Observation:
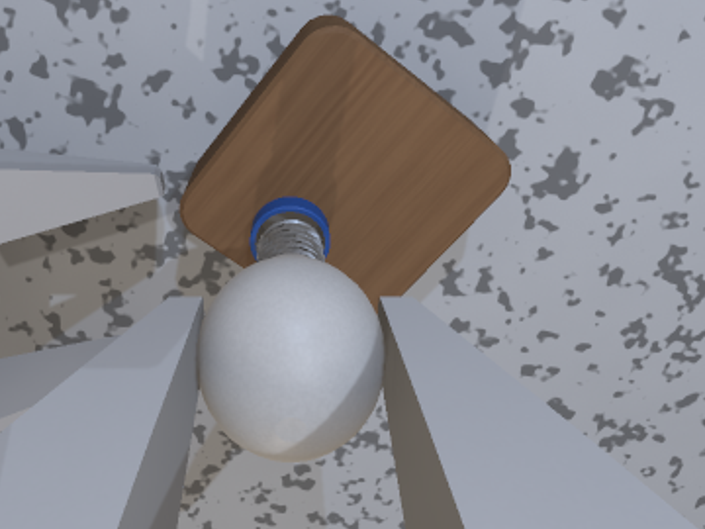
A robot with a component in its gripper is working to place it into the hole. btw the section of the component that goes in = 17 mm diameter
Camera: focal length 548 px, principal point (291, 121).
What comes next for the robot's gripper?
It's lined up and straight, so slide it straight in.
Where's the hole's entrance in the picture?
(290, 243)
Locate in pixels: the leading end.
(291, 247)
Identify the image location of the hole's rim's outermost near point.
(290, 211)
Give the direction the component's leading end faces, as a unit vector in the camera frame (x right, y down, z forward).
[0.00, -0.30, 0.95]
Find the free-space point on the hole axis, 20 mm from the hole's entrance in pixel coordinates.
(289, 289)
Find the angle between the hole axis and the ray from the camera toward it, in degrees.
30 degrees
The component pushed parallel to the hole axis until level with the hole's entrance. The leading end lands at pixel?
(291, 244)
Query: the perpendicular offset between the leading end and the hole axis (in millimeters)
0.4 mm
